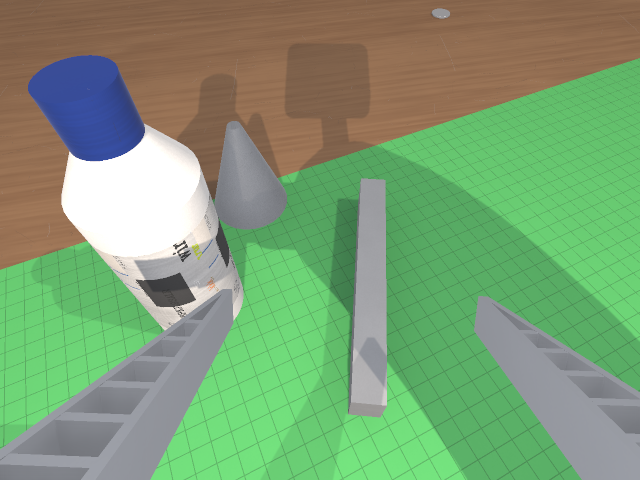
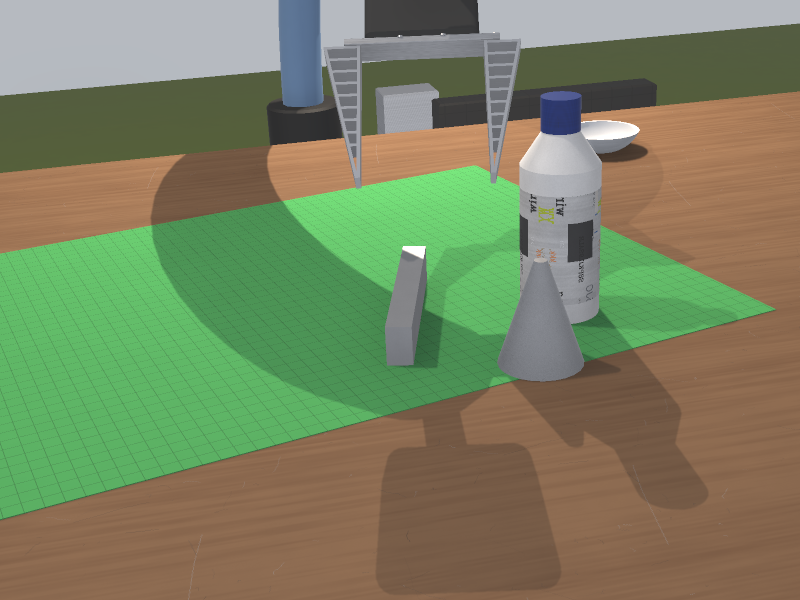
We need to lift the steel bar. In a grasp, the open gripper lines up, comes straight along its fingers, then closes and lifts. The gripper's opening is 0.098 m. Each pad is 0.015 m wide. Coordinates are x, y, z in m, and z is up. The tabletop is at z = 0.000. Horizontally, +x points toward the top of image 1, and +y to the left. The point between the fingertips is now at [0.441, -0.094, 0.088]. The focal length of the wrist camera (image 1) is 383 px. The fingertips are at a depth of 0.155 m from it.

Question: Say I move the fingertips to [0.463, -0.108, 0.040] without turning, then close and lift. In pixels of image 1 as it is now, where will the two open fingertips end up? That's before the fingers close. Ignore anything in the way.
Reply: [279, 310] and [462, 315]

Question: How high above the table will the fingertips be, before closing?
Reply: 0.040 m

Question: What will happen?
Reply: The fingers miss it, and close on air.

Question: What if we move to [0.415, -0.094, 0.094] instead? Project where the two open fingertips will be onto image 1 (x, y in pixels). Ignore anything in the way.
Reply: [219, 368] and [500, 378]
